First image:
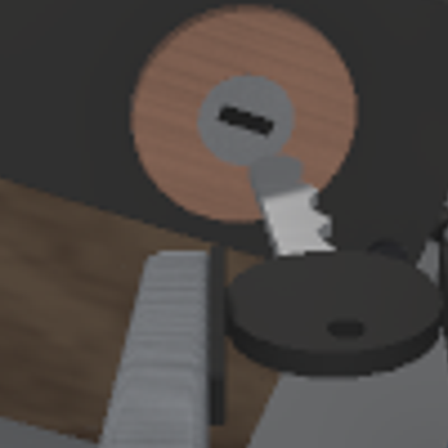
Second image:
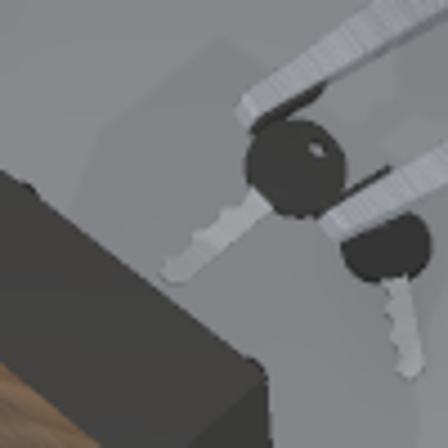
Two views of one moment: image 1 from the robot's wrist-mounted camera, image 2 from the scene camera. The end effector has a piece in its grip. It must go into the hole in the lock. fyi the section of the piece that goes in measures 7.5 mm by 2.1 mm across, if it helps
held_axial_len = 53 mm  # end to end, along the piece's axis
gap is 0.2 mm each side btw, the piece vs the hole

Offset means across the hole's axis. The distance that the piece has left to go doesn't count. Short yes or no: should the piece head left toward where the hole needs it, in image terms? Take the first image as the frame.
Yes
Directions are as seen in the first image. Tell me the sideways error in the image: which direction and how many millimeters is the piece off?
Right, 2 mm
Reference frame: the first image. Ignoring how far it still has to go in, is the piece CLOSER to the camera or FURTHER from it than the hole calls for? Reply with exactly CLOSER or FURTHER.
FURTHER
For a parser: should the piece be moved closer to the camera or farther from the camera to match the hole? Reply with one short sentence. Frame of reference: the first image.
It should be moved closer to the camera.
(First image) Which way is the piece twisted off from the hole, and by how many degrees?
Counterclockwise, 22°
